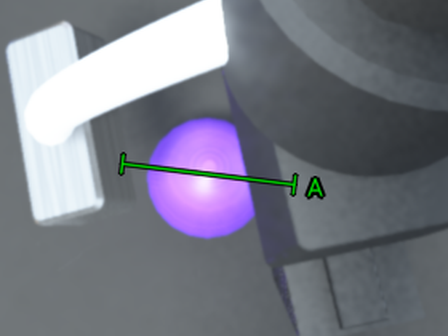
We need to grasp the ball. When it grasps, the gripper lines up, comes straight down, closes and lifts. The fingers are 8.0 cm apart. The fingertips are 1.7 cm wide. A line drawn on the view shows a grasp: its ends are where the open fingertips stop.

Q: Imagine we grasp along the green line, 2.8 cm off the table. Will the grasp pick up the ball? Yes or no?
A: Yes
